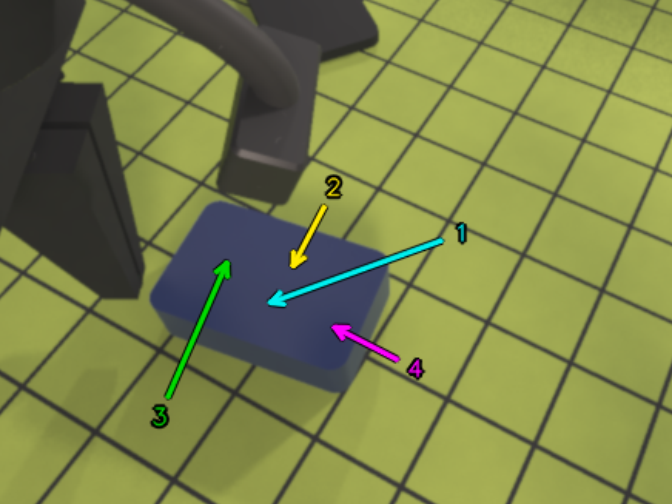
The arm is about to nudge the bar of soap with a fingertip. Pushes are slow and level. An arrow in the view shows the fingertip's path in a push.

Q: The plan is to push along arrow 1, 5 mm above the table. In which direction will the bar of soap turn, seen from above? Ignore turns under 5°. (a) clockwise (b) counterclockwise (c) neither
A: a
